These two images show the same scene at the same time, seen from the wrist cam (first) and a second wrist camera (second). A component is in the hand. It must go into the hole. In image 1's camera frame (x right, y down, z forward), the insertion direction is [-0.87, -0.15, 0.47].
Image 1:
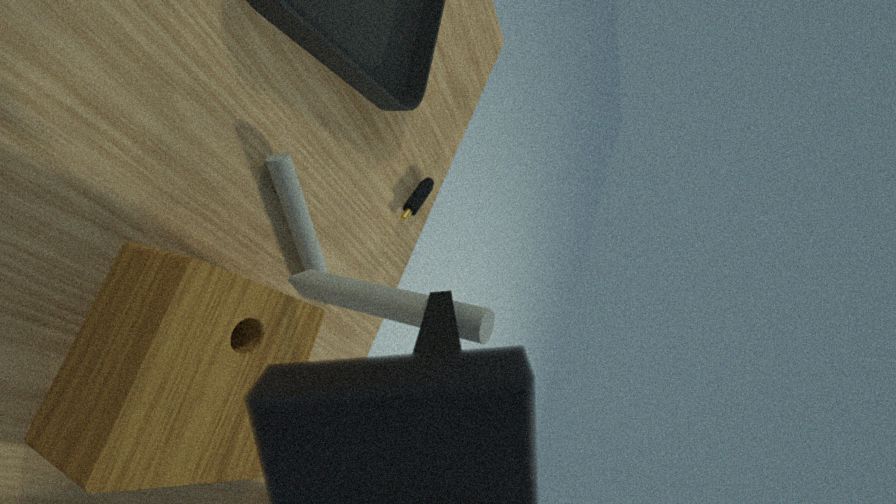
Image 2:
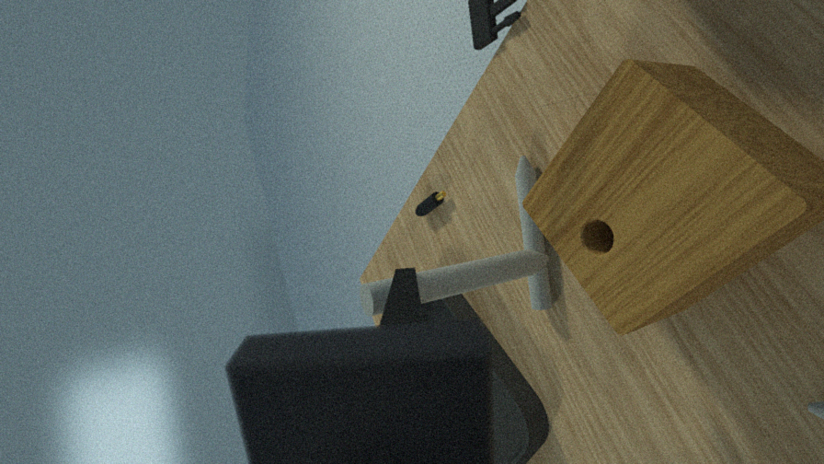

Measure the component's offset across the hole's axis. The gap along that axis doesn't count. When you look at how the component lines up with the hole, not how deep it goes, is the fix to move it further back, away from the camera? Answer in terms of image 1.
No
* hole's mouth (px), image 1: (247, 336)
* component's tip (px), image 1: (290, 279)
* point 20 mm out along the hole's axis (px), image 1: (280, 347)
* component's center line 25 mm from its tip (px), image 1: (331, 289)
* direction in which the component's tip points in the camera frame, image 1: [-0.87, -0.15, 0.47]
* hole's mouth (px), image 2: (596, 237)
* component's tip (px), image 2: (546, 258)
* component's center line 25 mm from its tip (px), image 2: (509, 267)
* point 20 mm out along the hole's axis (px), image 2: (565, 244)
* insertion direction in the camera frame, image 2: [0.87, -0.14, 0.47]
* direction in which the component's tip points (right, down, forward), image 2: [0.87, -0.14, 0.47]
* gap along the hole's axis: 0 mm
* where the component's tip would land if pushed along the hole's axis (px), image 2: (546, 258)
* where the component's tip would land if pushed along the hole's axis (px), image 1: (290, 279)
